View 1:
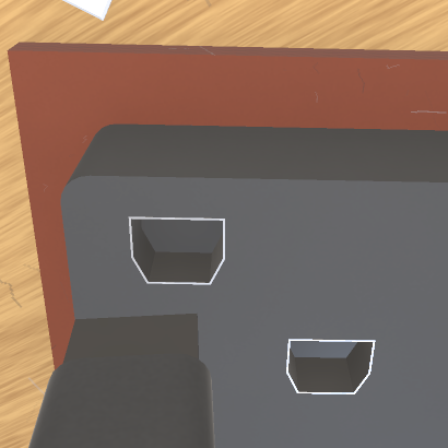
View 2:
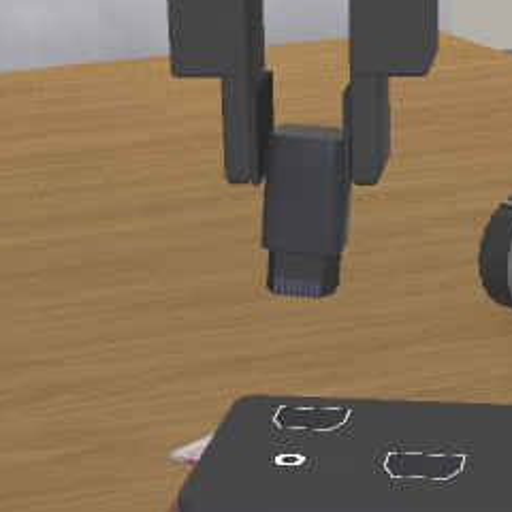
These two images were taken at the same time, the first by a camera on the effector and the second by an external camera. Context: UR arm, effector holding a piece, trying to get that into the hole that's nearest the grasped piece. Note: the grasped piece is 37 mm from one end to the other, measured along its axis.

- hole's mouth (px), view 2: (310, 418)
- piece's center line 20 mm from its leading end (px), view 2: (306, 206)

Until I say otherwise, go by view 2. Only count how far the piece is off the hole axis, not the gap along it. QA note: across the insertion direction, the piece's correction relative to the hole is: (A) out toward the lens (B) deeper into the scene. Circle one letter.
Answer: A

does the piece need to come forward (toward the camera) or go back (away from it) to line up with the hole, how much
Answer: forward, 3.4 mm
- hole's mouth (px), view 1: (178, 251)
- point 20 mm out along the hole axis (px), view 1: (165, 321)
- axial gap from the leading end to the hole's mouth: 31.1 mm

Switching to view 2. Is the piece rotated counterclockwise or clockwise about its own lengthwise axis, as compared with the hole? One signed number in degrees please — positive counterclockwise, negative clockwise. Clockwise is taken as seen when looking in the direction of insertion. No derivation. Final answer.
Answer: 1
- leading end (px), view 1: (140, 355)

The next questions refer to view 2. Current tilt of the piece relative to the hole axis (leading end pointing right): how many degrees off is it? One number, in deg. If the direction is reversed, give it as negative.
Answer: -5

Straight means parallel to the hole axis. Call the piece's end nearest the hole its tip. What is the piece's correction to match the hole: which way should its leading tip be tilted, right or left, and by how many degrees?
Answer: Right, 5 degrees
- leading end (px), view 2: (301, 289)
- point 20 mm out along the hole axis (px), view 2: (308, 339)
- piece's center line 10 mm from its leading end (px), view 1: (134, 408)
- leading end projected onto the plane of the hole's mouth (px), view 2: (303, 413)

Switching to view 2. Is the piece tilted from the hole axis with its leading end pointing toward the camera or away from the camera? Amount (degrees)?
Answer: 2° toward
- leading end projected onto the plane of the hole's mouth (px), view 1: (165, 237)
